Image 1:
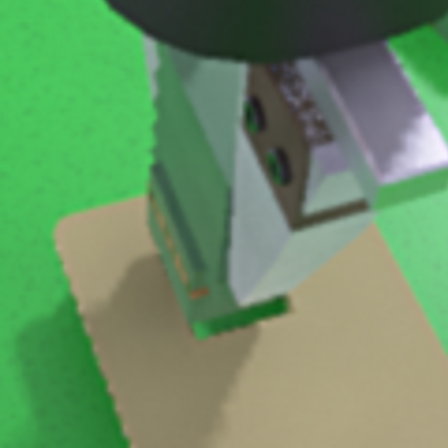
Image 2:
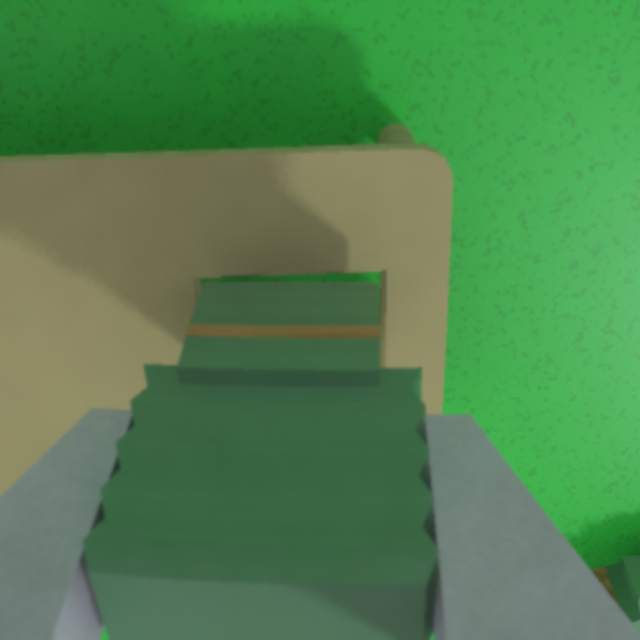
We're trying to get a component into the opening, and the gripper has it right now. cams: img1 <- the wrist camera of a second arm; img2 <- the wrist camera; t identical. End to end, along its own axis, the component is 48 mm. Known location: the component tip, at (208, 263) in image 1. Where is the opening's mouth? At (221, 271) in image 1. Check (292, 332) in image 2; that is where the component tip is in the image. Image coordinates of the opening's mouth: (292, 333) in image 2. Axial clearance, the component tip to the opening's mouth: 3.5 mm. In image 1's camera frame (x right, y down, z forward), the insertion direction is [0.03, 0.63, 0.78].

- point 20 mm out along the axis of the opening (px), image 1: (227, 203)
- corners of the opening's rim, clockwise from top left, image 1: (153, 233), (242, 209), (291, 310), (198, 338)
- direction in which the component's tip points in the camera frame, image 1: [0.02, 0.56, 0.83]
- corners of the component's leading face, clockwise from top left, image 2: (207, 281), (373, 282), (373, 378), (217, 376)
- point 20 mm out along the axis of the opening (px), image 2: (295, 427)
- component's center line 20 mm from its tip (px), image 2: (281, 429)
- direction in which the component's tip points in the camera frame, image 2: [0.00, -0.35, 0.94]
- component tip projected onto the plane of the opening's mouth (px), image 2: (292, 317)
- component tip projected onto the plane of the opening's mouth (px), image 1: (207, 274)
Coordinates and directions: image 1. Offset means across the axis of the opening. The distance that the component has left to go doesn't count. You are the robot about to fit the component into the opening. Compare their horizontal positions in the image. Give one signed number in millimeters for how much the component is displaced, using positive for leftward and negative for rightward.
+2 mm
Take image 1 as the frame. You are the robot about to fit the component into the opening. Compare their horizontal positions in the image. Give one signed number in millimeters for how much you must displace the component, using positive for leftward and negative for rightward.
-2 mm
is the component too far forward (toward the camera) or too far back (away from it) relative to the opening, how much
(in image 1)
too far forward, 1 mm
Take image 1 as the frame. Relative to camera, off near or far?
Near
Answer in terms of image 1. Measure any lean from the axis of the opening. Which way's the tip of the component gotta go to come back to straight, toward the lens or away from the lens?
Toward
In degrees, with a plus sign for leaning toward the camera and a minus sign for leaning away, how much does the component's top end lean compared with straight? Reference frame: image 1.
+4°
